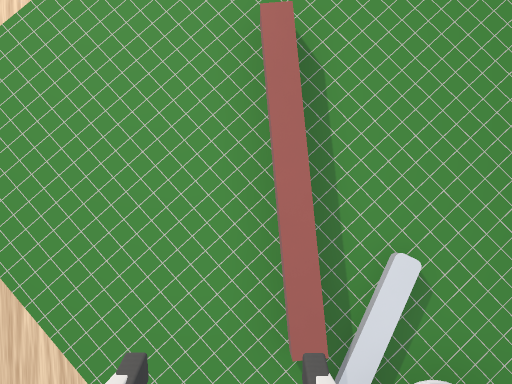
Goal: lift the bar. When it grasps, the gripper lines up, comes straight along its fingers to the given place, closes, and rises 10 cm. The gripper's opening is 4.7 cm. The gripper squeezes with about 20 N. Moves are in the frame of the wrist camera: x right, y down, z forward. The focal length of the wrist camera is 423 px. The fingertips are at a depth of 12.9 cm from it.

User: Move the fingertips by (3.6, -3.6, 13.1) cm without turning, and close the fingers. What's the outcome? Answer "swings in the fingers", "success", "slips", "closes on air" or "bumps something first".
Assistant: closes on air

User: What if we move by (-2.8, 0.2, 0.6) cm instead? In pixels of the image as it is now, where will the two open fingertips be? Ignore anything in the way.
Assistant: (66, 365) and (213, 366)

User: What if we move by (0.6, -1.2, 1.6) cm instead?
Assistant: (177, 312) and (313, 313)

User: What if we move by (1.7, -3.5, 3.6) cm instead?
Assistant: (214, 239) and (335, 239)

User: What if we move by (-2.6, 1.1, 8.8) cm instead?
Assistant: (141, 316) and (233, 316)
